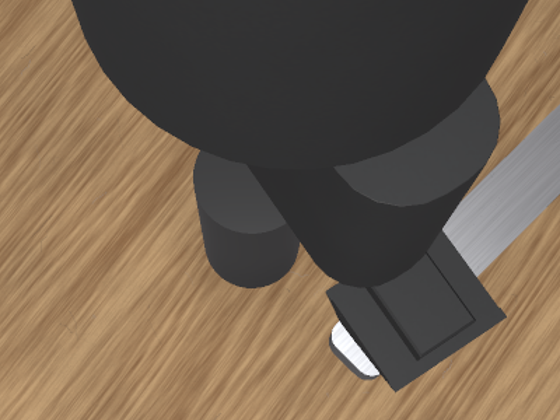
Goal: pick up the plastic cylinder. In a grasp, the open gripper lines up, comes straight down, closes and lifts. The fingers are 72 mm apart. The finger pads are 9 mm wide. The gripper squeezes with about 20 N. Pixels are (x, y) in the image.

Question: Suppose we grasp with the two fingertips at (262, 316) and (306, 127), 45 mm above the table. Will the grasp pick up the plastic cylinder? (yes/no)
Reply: yes
